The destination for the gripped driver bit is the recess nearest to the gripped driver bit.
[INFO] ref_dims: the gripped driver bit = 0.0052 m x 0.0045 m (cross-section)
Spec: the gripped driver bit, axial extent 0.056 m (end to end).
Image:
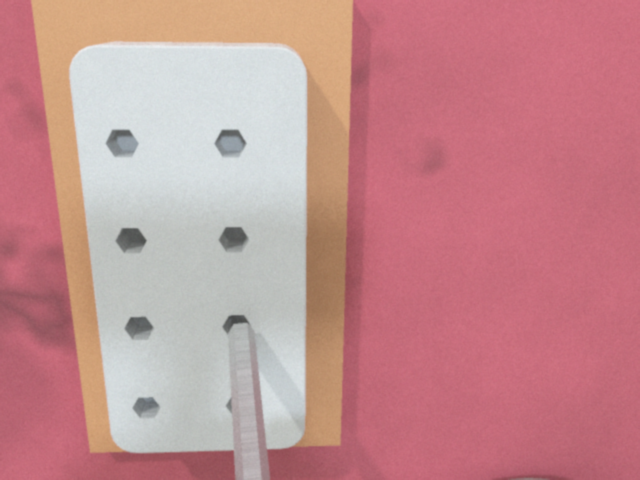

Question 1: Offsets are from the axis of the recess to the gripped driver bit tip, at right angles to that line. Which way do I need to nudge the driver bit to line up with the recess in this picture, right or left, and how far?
Left, 0.9 mm

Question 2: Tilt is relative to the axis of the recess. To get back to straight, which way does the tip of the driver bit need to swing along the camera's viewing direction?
Away from the camera

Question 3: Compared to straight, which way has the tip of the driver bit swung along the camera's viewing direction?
Toward the camera

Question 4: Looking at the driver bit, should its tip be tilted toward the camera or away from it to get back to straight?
away

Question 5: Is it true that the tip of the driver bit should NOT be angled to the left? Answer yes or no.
yes
